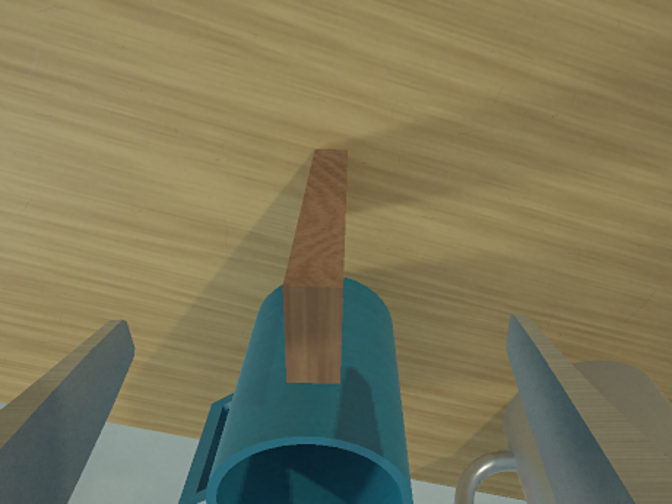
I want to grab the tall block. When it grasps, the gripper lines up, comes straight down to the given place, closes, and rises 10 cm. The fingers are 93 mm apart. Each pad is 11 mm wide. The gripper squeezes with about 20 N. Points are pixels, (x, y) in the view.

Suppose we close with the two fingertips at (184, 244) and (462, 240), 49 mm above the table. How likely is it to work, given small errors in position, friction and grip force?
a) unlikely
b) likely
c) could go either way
b
